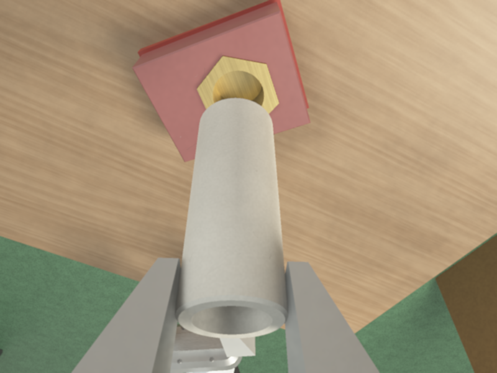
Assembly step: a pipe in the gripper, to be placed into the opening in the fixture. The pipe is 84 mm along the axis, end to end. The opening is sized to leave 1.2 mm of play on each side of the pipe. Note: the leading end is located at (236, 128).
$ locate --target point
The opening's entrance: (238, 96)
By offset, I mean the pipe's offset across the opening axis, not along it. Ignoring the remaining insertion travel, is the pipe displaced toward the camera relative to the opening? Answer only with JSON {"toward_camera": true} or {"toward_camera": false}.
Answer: {"toward_camera": true}

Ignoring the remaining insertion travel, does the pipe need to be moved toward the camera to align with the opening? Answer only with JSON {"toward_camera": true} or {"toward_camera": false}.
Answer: {"toward_camera": false}

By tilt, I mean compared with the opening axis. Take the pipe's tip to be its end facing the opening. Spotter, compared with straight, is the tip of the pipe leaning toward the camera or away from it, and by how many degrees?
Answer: Toward the camera, 12°

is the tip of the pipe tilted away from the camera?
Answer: no

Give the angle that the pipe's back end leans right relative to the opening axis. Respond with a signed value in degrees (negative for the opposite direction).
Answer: 1

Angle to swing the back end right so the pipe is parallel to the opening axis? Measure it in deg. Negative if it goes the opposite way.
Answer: -1

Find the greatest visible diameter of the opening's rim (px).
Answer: 51

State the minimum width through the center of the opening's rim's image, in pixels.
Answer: 49

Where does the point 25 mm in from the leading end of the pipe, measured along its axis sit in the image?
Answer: (235, 169)

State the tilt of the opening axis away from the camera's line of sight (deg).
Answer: 23

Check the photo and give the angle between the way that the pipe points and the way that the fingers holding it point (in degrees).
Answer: 12

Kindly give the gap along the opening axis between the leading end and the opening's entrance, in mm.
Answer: 85.7

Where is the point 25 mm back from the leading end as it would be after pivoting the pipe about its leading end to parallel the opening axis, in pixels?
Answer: (234, 159)

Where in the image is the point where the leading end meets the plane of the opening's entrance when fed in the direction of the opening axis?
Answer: (239, 65)
